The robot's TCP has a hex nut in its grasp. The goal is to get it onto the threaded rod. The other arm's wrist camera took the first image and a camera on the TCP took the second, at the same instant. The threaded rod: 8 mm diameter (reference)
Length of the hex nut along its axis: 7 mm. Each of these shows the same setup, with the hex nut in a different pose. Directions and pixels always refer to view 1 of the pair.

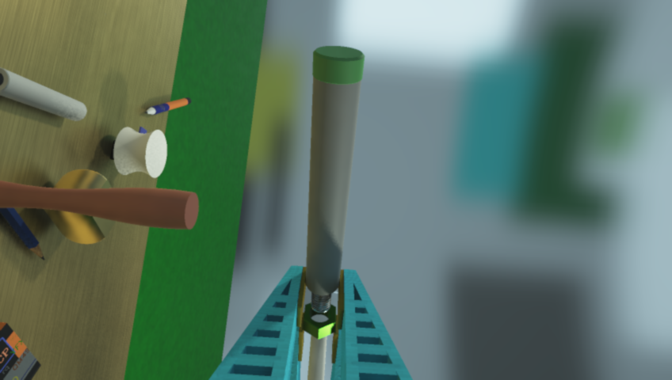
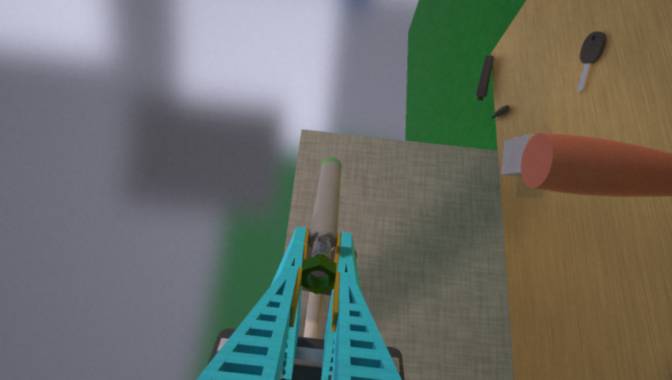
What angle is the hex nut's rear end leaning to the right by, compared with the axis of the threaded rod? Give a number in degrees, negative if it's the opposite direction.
0

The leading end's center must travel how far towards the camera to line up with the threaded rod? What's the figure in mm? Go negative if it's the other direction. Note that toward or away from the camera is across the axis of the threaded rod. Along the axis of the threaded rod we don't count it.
0.0

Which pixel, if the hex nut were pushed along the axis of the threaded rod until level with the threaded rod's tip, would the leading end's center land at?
[320, 304]

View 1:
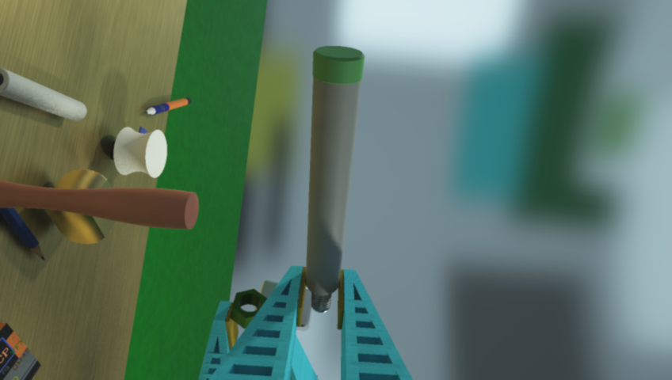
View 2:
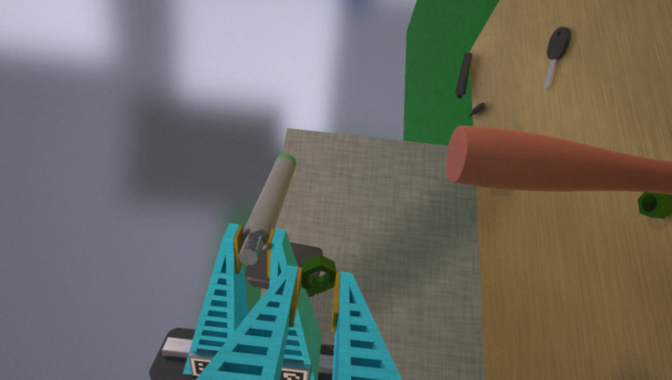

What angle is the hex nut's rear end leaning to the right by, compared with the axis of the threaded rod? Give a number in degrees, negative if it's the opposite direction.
-9

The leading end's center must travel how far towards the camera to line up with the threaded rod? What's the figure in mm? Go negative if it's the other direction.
+4.0

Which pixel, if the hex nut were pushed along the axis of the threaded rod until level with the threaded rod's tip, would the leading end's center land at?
[249, 300]

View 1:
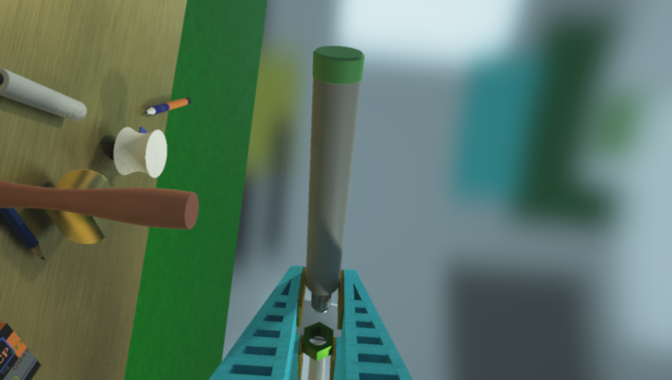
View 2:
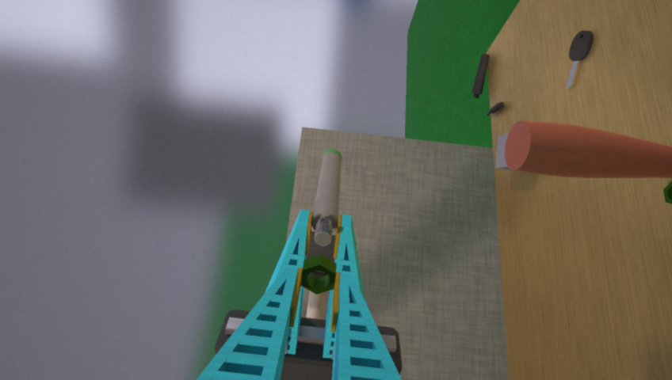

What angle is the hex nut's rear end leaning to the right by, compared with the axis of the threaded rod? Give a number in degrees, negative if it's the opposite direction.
0

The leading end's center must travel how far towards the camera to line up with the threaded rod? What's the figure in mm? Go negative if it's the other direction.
+0.3

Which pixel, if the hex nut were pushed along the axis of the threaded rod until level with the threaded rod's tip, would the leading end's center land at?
[320, 304]

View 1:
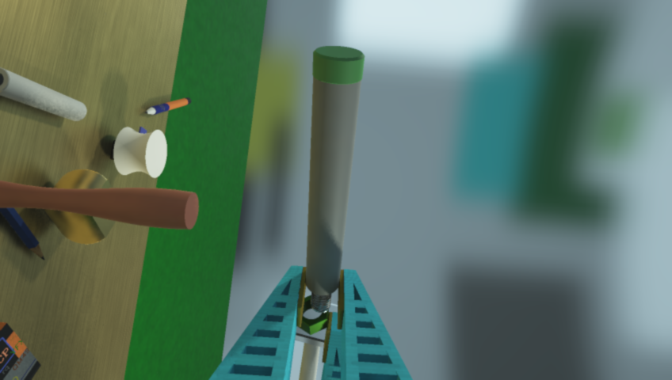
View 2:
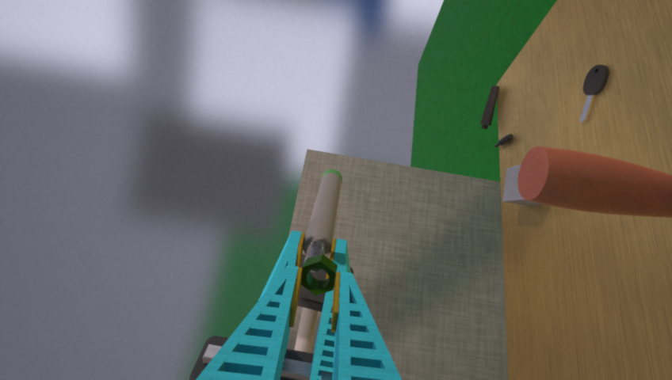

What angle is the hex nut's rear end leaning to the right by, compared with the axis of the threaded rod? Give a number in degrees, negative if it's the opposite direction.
+5

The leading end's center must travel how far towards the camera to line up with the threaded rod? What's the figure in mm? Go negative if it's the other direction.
+0.1

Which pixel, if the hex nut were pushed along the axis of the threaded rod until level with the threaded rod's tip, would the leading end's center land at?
[312, 304]
